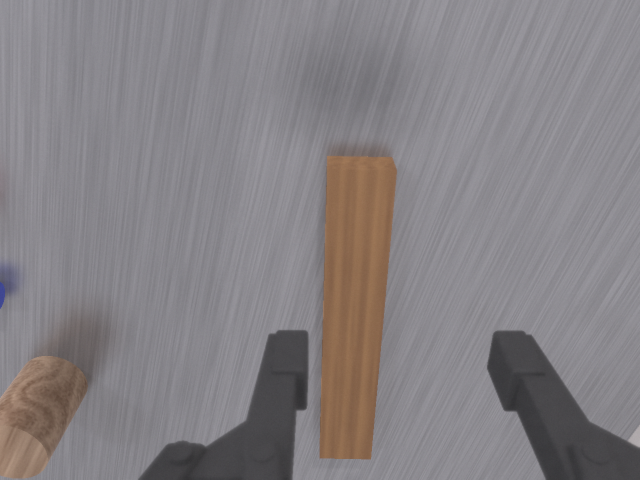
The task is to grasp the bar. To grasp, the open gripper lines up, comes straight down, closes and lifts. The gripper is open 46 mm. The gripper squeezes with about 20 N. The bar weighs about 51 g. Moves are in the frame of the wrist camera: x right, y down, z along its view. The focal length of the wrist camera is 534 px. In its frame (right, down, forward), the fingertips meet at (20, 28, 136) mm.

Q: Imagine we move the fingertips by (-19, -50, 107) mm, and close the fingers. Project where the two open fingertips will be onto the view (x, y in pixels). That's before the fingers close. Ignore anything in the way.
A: (271, 191) and (372, 191)

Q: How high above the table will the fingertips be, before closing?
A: 2 mm

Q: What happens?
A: A finger hits the bar on the way in.
